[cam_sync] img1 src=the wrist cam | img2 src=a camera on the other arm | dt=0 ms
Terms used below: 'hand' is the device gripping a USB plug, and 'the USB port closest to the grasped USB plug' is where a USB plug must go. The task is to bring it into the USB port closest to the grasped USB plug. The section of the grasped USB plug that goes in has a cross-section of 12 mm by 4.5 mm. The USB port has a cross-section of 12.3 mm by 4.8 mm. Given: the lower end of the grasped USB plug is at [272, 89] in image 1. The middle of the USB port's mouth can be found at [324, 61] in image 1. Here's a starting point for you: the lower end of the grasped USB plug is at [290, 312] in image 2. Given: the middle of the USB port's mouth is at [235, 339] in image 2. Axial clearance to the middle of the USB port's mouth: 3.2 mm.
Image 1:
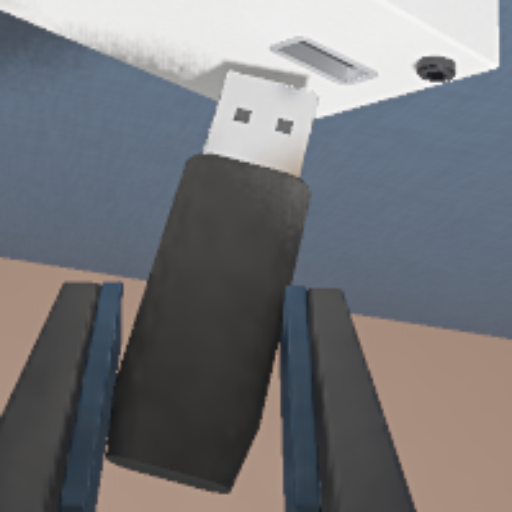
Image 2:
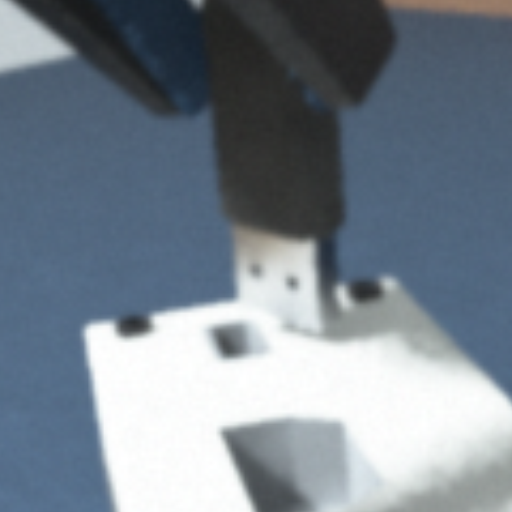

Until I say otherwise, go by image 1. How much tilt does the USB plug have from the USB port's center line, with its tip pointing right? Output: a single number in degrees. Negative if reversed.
7
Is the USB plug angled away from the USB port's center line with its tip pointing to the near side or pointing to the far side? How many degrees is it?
7° to the far side
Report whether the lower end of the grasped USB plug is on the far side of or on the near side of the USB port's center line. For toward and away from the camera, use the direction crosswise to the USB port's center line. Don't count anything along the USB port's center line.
far side
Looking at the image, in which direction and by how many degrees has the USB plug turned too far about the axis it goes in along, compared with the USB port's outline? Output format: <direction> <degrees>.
counterclockwise 38
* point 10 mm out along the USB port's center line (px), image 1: [317, 138]
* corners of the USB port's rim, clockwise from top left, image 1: [276, 49], [302, 39], [371, 74], [344, 82]
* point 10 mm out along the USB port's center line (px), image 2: [226, 259]
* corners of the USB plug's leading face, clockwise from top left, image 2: [239, 307], [263, 291], [342, 317], [318, 334]
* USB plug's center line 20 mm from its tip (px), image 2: [277, 154]
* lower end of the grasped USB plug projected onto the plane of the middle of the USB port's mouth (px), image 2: [292, 338]
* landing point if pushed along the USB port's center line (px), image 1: [275, 66]
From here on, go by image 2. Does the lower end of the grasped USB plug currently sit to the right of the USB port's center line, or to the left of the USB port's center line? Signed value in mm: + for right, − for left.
6.7
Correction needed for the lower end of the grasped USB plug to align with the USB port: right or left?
left
